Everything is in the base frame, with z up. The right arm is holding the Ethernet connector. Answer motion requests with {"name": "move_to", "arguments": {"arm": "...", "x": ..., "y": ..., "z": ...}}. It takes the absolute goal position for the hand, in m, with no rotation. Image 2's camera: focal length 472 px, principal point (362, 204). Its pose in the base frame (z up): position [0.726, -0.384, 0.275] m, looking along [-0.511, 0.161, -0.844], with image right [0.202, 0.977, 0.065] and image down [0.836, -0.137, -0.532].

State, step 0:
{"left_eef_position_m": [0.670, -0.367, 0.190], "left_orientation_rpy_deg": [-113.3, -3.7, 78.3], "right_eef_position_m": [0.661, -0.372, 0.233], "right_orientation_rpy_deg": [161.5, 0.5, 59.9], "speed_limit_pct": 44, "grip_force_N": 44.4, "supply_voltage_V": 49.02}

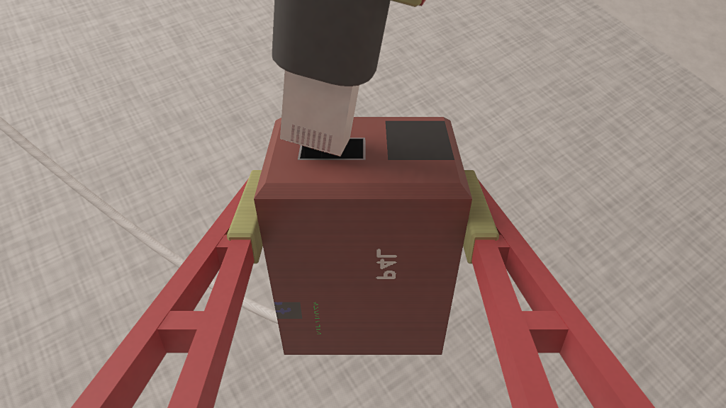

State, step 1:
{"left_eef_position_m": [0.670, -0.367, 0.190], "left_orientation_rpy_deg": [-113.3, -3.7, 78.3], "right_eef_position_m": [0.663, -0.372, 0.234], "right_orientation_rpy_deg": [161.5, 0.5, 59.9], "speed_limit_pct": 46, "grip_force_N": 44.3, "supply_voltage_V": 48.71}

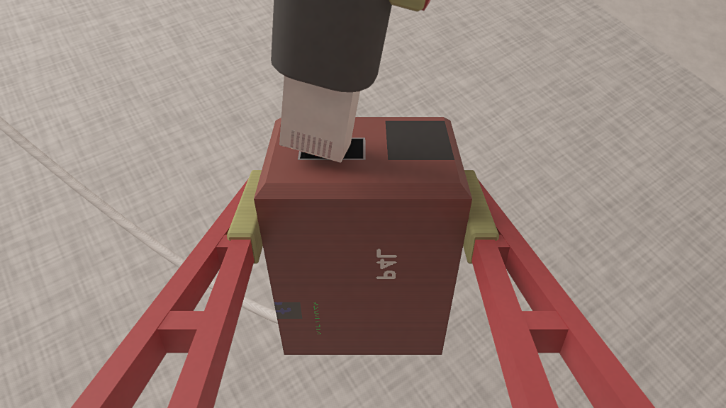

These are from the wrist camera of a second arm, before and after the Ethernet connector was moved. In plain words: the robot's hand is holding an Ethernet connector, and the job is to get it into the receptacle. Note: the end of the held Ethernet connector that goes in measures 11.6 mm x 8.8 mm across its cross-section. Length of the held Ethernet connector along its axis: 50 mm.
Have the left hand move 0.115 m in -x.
{"name": "move_to", "arguments": {"arm": "left", "x": 0.555, "y": -0.367, "z": 0.190}}
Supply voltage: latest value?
48.71 V
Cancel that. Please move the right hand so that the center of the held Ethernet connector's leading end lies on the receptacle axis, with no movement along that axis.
{"name": "move_to", "arguments": {"arm": "right", "x": 0.661, "y": -0.369, "z": 0.233}}
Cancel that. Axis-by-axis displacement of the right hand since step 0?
[0.002, 0.000, 0.001]
